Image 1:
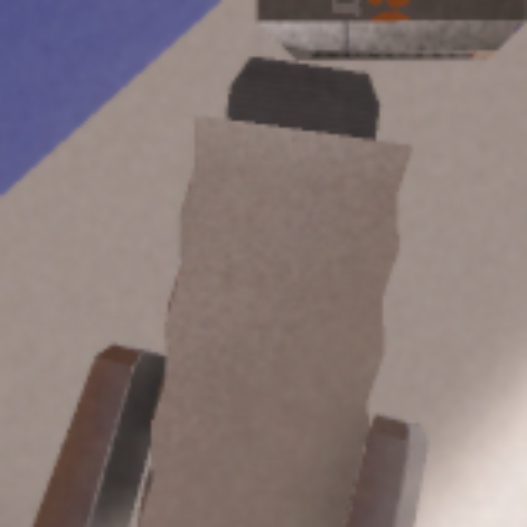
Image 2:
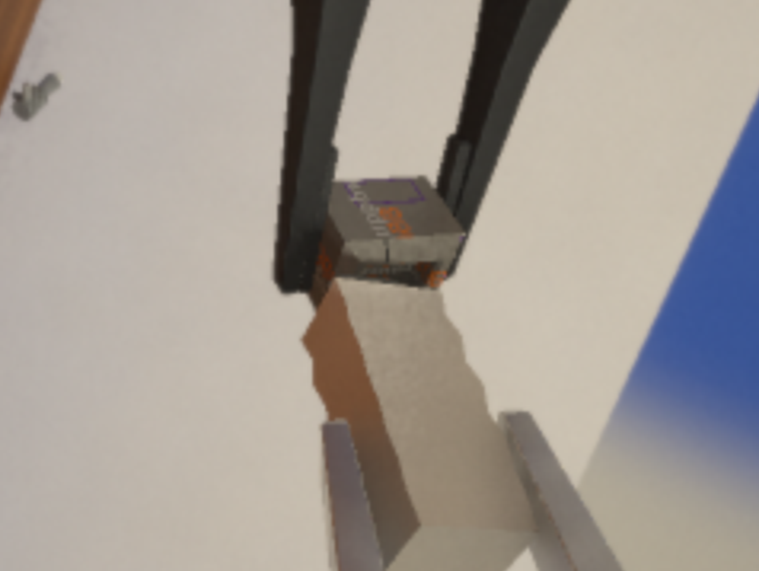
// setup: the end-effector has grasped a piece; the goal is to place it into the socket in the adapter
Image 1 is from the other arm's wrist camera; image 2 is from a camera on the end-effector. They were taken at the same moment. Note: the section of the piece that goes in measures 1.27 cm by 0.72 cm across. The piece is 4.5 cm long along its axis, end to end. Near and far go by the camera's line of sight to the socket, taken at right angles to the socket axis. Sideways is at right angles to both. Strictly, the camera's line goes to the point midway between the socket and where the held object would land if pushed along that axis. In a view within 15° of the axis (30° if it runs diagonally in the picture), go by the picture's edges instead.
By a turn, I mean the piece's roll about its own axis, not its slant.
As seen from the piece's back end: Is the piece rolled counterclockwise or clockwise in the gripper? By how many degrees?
clockwise, 20 degrees

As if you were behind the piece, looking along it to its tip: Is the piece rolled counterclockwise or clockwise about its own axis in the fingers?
clockwise
